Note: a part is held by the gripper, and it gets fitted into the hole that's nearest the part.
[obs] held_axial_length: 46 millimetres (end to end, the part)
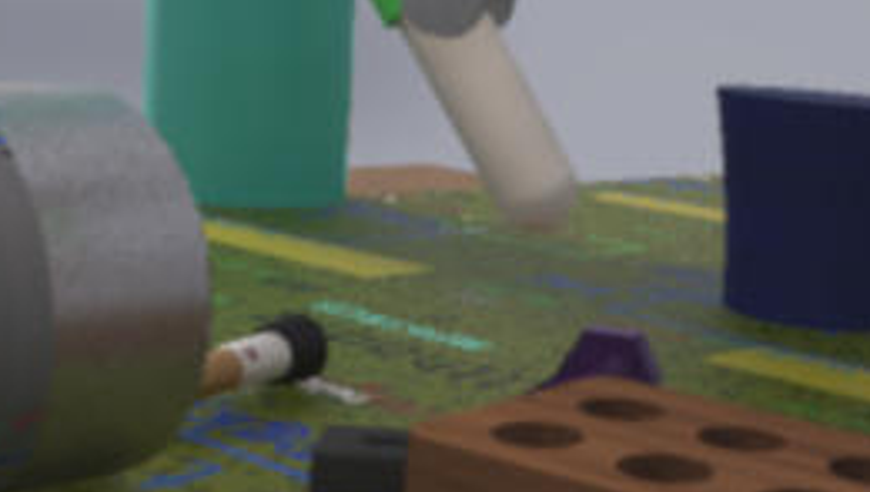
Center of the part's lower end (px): [556, 225]
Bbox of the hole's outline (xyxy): [489, 421, 585, 448]
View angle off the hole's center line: 74.2 degrees
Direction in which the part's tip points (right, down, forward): [0.47, 0.88, 0.10]
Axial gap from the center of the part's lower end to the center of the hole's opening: 29.2 mm
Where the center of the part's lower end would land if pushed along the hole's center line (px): [541, 428]

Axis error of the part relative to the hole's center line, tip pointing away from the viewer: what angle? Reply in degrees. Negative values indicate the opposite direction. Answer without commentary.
-7.5

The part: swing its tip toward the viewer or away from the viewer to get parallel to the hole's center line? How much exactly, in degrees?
7.5 degrees away

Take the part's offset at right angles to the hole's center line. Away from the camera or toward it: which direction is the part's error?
Away from the camera.

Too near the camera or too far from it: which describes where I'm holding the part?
Too far from it.

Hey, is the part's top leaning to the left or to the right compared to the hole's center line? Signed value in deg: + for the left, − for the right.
32.8
